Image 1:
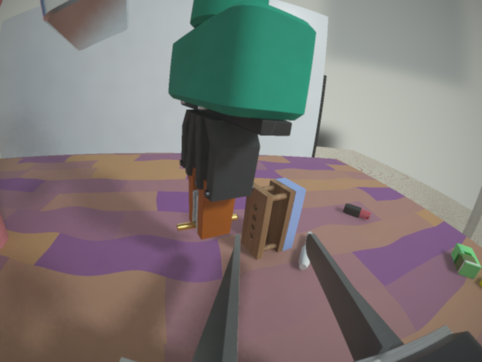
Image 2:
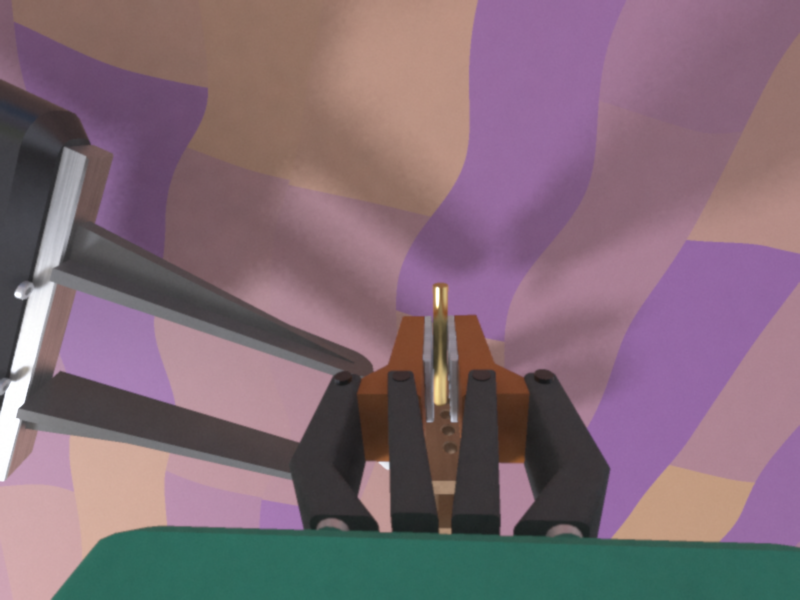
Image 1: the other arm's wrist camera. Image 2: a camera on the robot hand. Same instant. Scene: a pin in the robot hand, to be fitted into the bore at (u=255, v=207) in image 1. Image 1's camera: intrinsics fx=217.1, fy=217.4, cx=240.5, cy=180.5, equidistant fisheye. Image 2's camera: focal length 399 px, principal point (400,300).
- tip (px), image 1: (238,216)
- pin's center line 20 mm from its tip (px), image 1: (214,221)
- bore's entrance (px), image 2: (450,447)
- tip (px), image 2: (439,404)
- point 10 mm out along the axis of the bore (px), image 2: (450,426)
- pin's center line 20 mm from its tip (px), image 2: (440,358)
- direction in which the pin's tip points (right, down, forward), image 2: [0.04, 0.92, 0.39]
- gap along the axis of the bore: 18.1 mm
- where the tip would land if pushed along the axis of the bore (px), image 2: (440,442)
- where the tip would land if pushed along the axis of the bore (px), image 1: (257,212)
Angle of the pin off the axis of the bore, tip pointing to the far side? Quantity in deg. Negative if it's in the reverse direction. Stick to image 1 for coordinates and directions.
-1
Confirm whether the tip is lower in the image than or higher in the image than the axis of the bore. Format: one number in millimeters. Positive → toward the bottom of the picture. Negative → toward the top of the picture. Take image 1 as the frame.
4.2
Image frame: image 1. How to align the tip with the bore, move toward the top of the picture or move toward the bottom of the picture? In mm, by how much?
4.2 mm up
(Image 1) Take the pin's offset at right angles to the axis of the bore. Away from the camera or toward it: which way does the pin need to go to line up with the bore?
away
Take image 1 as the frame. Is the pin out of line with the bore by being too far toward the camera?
Yes
